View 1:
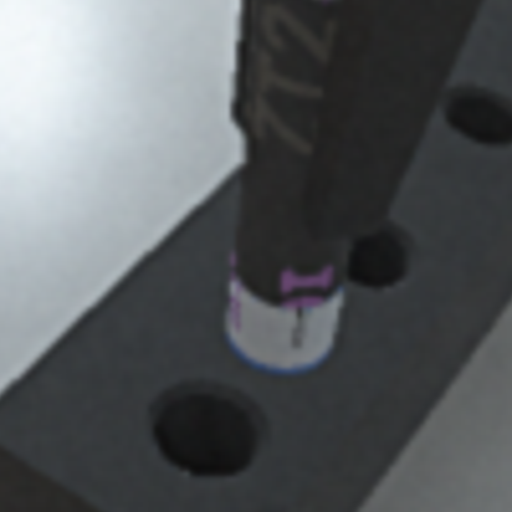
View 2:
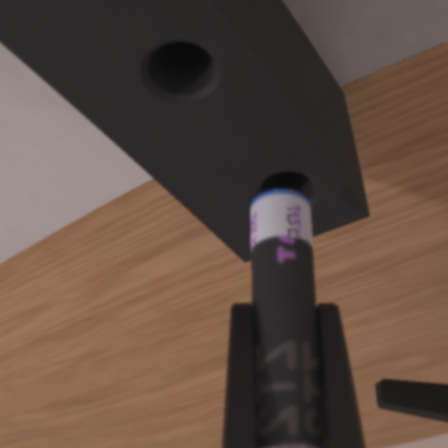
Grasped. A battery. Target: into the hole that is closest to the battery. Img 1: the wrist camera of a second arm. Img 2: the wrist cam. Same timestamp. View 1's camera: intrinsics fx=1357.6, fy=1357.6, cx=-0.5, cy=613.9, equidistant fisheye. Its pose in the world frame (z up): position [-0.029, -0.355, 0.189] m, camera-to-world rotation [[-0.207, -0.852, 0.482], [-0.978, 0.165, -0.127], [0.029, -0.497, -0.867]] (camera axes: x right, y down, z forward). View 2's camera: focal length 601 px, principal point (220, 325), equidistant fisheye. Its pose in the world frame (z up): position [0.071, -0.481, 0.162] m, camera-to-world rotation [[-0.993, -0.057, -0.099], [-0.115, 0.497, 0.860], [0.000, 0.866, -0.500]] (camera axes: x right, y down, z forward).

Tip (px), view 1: (279, 335)
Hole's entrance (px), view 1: (208, 429)
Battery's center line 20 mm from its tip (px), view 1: (299, 187)
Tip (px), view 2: (280, 205)
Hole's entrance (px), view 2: (287, 194)
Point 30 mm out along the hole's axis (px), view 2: (298, 326)
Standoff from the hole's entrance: 9.5 mm
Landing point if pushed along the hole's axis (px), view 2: (277, 167)
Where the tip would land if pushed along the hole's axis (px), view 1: (262, 395)

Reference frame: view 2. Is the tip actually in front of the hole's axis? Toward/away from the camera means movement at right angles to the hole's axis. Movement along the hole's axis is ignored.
Yes

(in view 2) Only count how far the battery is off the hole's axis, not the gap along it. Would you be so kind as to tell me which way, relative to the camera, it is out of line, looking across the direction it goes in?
Toward the camera

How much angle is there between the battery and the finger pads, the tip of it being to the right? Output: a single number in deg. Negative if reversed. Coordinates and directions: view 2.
1.2

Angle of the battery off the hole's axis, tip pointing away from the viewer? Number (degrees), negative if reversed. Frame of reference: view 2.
-5.4

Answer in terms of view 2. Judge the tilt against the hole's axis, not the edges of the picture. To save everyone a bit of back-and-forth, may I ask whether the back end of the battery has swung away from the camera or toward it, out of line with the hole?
Away

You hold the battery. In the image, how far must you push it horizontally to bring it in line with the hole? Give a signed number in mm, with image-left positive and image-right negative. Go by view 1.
+4.4 mm
